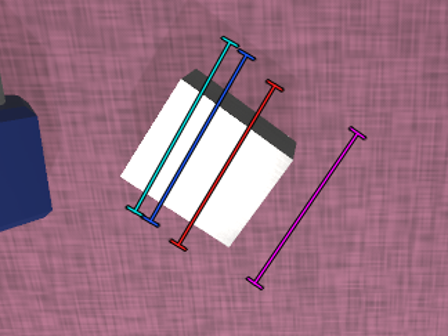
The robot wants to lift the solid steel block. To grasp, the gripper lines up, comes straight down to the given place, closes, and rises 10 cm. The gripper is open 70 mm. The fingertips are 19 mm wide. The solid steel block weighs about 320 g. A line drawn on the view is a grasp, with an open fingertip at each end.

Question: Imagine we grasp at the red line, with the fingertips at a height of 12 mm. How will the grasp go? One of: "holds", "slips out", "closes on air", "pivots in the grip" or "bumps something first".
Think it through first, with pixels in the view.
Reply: Open fingertips: (178, 245) and (274, 85)
Way in: clear.
The fingers overlap it by 13 mm from their tips.
Width at the pads: 40 mm
Once gripped, the pads press on it head-on.
Weight: about 320 g
Center of mass: (212, 158), 5 mm horizontally from the middle of where it's gripped
The pads can hold that.
Answer: holds
